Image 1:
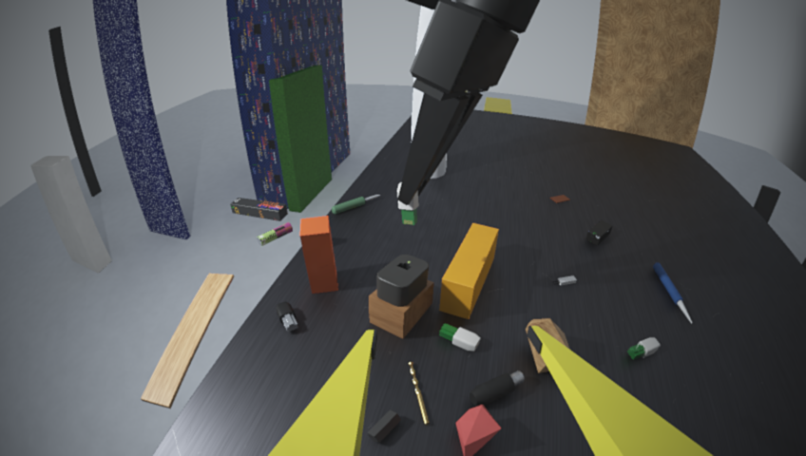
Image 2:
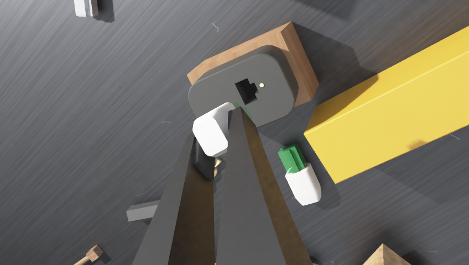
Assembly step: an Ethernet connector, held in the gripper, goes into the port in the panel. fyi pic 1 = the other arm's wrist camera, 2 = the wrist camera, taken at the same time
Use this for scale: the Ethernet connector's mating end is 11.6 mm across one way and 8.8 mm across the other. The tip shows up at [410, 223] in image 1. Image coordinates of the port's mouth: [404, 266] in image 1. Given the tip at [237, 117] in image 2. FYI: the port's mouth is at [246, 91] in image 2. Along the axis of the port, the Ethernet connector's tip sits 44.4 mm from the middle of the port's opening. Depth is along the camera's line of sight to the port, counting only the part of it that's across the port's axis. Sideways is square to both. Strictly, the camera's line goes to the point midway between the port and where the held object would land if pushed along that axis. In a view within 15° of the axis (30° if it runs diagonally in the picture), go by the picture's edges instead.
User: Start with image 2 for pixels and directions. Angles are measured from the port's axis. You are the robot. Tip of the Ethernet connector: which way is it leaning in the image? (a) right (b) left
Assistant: a
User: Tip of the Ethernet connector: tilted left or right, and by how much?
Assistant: Right by 7.4°
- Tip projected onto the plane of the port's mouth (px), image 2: [254, 89]
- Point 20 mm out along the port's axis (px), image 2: [238, 103]
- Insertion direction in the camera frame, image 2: [0.19, -0.34, 0.92]
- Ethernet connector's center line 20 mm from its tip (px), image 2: [224, 127]
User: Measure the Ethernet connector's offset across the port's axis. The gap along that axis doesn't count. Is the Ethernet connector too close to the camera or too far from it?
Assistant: Too close
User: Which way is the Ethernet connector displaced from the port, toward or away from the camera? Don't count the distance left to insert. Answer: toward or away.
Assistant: toward
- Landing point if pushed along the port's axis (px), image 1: [407, 264]
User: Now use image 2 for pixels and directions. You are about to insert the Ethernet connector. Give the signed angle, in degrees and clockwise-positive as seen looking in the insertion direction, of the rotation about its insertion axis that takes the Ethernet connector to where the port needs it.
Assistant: +6.0°
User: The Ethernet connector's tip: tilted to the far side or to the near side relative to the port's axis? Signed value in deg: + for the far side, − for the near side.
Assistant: +4.6
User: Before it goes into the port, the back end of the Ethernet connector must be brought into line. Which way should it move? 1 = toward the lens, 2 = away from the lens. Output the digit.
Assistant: 2
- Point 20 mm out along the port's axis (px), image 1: [405, 248]
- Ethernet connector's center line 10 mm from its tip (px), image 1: [409, 212]
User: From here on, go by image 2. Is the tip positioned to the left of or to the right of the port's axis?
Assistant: Right
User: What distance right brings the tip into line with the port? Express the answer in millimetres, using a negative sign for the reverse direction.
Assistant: -2.9
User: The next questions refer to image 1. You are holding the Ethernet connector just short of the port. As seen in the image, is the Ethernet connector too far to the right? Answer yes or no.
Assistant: Yes
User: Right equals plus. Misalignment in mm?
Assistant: 2.6 mm
